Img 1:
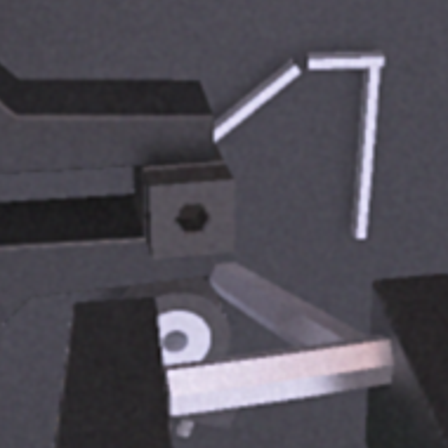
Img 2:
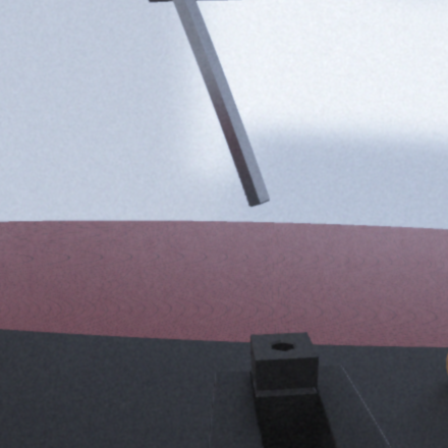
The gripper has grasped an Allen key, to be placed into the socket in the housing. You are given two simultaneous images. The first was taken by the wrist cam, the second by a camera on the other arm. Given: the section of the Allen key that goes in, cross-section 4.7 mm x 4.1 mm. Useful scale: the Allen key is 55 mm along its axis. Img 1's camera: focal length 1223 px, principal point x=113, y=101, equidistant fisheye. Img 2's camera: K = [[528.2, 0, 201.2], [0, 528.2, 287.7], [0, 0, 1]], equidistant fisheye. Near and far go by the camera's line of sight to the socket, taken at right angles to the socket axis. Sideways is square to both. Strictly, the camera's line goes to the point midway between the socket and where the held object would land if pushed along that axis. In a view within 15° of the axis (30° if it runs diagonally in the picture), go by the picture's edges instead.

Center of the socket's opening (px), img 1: x=192, y=219
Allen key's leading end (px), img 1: x=225, y=277
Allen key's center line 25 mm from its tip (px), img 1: x=278, y=310
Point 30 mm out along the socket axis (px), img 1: x=229, y=308
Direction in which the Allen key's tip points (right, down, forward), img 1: [-0.15, -0.01, 0.99]
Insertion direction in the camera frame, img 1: [-0.10, -0.31, 0.95]
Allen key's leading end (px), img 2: x=259, y=203
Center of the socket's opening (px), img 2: x=282, y=345
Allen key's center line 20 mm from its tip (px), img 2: x=224, y=104
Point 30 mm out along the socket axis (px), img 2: x=282, y=199
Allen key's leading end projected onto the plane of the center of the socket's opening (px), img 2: x=262, y=347
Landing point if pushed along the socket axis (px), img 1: x=190, y=194

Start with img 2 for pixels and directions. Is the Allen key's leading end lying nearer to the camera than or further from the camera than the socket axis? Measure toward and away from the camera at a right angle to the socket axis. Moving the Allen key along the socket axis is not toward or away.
Nearer

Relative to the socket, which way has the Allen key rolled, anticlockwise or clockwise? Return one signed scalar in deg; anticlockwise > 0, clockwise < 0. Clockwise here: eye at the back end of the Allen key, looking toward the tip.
0

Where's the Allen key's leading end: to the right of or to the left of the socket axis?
Left

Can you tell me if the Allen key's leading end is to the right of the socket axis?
No

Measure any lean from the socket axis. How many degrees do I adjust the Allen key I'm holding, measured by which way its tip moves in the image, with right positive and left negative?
-18°

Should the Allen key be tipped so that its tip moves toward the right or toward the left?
Its tip should move toward the left.

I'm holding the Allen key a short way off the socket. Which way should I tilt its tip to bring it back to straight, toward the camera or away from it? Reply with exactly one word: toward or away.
away

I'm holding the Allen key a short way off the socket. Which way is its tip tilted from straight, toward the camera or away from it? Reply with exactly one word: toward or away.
toward

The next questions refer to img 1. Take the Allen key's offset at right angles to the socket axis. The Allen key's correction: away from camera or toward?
Away from the camera.

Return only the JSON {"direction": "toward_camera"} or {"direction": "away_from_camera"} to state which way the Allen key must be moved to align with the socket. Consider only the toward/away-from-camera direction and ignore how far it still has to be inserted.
{"direction": "away_from_camera"}
